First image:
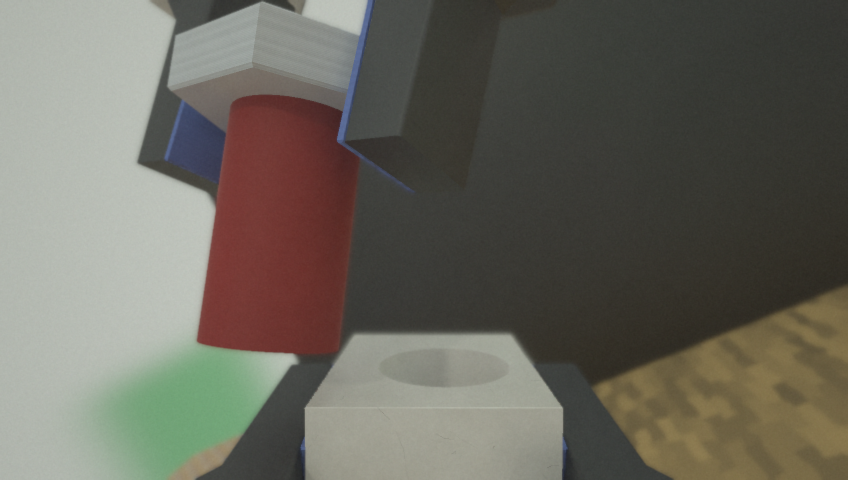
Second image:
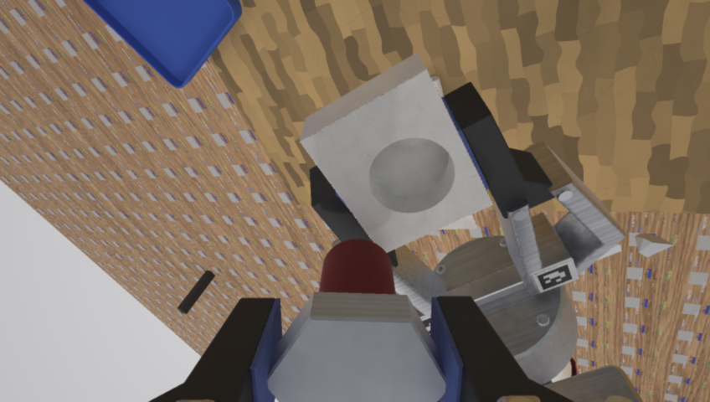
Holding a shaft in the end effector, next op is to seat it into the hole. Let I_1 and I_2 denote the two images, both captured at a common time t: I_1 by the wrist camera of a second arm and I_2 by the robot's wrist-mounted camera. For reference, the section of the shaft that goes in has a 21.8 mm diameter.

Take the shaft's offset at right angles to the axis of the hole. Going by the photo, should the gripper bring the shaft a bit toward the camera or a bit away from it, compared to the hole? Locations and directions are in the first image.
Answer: A bit away from the camera, 12.5 mm.
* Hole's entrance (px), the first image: (444, 365)

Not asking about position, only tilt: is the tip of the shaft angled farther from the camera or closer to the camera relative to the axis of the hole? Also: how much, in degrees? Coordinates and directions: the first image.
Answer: Closer, 9°

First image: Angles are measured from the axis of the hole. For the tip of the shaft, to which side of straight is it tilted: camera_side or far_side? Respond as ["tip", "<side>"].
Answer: ["tip", "camera_side"]
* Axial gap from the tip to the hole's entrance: 0.0082 m
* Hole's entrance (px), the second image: (411, 177)
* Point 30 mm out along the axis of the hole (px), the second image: (427, 242)
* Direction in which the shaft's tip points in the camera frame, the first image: [-0.09, 0.99, -0.12]
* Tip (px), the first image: (270, 345)
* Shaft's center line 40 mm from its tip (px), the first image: (300, 106)
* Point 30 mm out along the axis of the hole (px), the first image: (444, 210)
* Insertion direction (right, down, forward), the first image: [0.00, 1.00, 0.05]
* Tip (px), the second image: (357, 269)
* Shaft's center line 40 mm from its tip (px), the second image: (357, 363)
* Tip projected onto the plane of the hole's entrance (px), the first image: (271, 395)
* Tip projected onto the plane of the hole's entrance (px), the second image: (356, 252)

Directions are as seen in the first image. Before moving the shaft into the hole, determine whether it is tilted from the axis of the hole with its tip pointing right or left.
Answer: Left

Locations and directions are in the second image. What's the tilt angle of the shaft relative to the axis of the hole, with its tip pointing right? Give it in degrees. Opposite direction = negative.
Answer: -1

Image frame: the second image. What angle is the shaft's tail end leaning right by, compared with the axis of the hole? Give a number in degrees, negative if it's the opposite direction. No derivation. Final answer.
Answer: 1

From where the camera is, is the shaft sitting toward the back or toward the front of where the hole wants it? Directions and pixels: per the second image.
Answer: back

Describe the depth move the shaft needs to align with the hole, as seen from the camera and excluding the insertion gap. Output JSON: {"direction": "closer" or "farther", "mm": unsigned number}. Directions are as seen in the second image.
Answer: {"direction": "closer", "mm": 26.4}
